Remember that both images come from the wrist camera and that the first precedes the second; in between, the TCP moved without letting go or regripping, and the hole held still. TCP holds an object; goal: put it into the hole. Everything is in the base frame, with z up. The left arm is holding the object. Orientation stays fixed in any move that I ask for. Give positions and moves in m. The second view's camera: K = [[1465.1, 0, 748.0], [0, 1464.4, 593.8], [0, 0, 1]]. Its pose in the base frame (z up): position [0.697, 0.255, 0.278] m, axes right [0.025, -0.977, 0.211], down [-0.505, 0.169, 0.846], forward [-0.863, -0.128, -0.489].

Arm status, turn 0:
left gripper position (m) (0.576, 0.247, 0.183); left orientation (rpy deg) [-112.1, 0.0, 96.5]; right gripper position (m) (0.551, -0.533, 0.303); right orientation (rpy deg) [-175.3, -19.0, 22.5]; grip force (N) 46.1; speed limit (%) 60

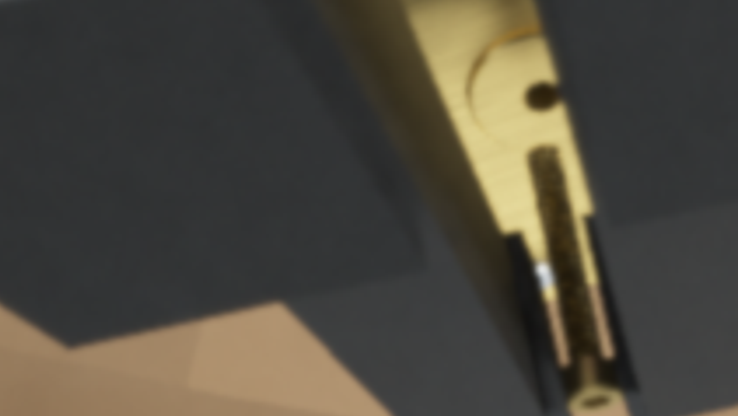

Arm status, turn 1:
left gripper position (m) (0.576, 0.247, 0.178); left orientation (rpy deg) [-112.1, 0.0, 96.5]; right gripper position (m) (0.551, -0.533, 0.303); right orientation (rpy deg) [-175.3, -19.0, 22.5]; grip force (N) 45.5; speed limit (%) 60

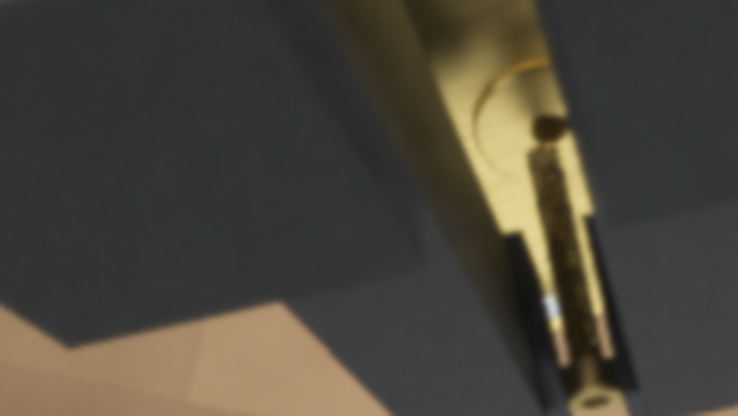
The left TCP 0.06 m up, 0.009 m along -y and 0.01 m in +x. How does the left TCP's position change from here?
(0.010, -0.009, 0.060)
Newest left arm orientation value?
[-112.1, 0.0, 96.5]
